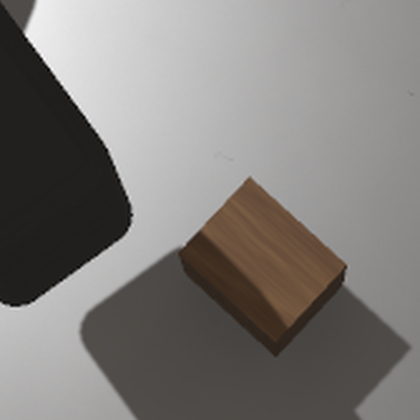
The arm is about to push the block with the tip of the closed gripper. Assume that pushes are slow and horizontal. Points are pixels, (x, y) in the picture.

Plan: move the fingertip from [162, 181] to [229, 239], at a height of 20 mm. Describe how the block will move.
It slides along with almost no turn.
